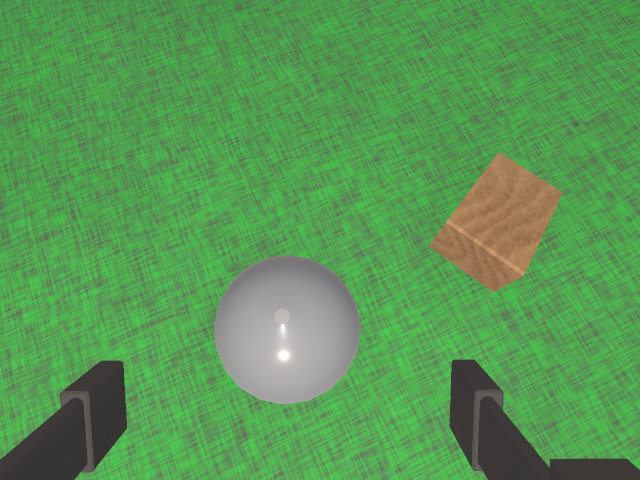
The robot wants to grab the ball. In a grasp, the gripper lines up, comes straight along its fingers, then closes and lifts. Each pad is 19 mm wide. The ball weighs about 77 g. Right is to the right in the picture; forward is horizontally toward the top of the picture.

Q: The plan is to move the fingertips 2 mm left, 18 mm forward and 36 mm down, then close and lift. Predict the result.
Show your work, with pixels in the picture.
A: Open fingertips: [164, 343] and [415, 342]
Their height above the table: 50 mm
Way in: clear.
The fingers overlap it by 10 mm from their tips.
They meet a corner or a slope.
That's too steep for friction to hold.
Answer: It slips out of the fingers as they lift.

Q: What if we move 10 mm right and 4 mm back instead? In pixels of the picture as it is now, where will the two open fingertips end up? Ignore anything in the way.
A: [157, 410] and [484, 408]

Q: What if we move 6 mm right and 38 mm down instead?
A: [182, 393] and [438, 392]

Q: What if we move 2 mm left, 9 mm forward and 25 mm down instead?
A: [151, 367] and [422, 366]

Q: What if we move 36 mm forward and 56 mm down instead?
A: [188, 306] and [408, 306]
